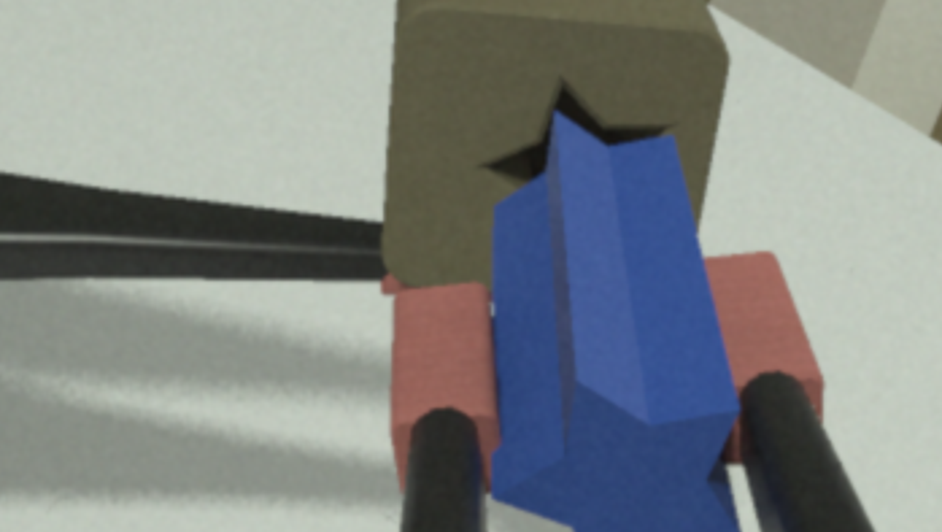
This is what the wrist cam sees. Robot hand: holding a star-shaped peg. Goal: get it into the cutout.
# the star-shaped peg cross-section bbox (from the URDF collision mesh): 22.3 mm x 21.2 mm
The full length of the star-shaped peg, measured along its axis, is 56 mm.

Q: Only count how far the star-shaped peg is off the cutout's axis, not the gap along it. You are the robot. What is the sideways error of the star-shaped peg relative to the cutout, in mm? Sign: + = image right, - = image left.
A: +1.0 mm
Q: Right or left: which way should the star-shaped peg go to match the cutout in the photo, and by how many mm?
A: Left, 1.0 mm
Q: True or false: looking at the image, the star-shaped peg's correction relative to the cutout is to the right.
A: False
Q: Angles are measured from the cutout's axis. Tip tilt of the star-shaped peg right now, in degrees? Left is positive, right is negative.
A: -2°
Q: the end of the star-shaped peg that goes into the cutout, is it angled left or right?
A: right
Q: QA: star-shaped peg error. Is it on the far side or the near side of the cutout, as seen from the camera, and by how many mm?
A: Near side, 2.9 mm
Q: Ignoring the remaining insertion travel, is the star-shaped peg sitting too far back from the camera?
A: No.
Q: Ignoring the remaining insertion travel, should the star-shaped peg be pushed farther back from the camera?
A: Yes.
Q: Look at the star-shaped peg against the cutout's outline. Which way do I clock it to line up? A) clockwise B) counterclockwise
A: A
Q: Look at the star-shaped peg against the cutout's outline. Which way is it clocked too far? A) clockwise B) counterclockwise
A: B
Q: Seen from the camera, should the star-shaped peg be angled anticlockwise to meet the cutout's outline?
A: No
